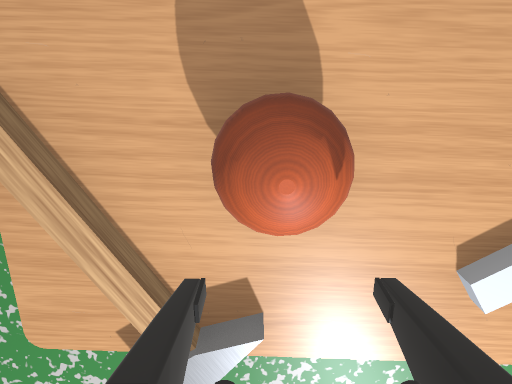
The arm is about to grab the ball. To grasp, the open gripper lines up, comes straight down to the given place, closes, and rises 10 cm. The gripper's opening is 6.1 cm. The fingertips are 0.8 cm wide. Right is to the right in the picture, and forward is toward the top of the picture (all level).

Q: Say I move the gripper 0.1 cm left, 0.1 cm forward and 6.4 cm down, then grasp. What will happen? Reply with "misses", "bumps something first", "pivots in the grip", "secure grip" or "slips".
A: slips

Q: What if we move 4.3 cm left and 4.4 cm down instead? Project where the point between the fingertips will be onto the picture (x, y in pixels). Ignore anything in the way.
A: (194, 233)

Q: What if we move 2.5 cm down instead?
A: (284, 253)

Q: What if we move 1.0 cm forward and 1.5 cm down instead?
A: (287, 241)

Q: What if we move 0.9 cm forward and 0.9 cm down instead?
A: (288, 251)
